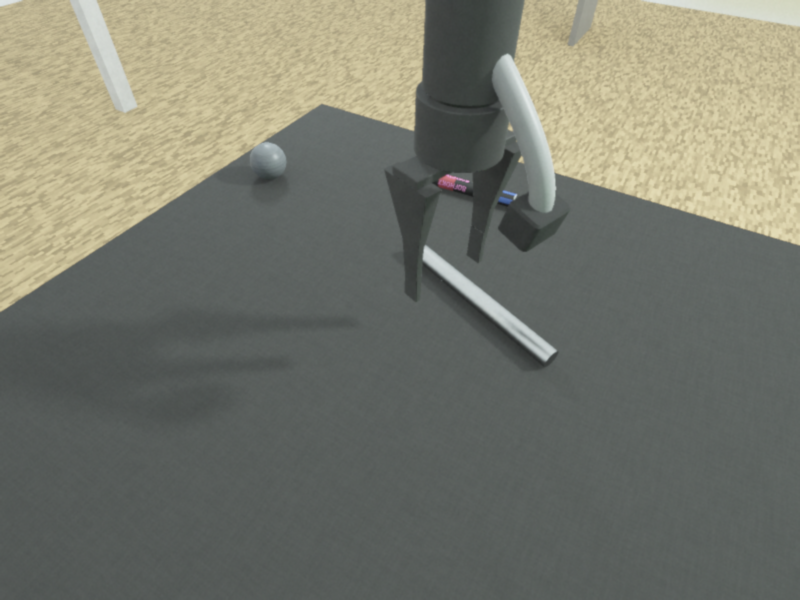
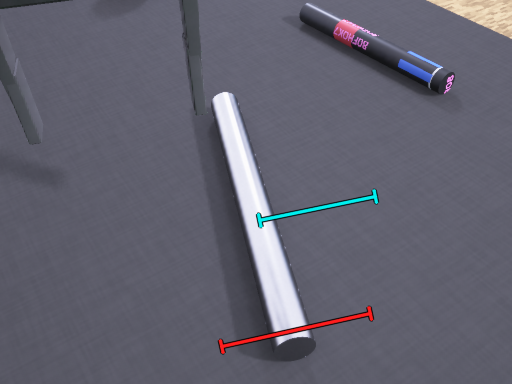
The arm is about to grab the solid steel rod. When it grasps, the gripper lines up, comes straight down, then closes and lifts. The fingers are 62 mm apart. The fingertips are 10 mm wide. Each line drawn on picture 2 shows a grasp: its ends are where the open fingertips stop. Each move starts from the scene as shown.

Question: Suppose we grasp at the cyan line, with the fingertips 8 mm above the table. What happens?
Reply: A finger hits the solid steel rod on the way in.

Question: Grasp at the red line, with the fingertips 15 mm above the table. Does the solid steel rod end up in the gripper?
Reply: No.
